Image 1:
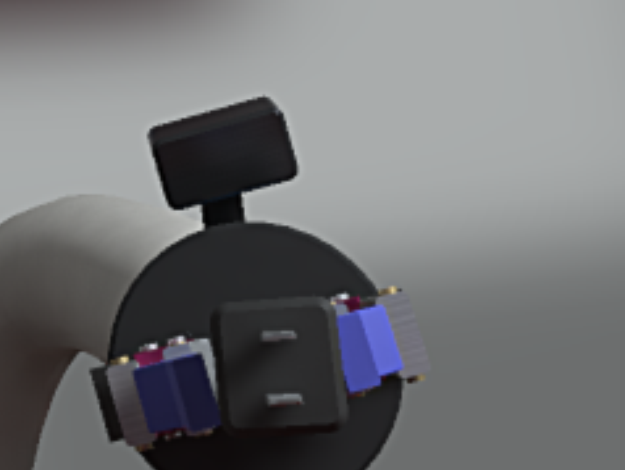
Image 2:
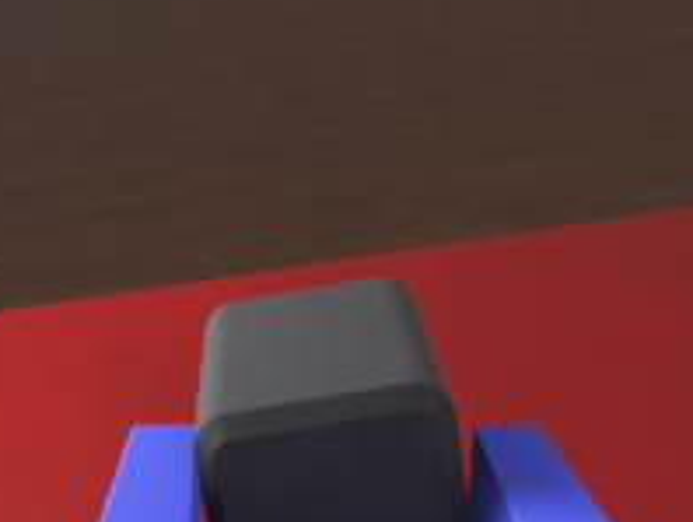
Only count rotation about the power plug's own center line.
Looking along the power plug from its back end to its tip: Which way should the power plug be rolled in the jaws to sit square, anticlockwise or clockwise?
Clockwise
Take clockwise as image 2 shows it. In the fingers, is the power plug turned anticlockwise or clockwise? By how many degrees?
Anticlockwise, 10°
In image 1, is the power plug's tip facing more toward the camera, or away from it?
Toward
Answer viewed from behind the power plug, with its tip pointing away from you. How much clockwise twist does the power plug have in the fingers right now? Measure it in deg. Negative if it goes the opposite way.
-10
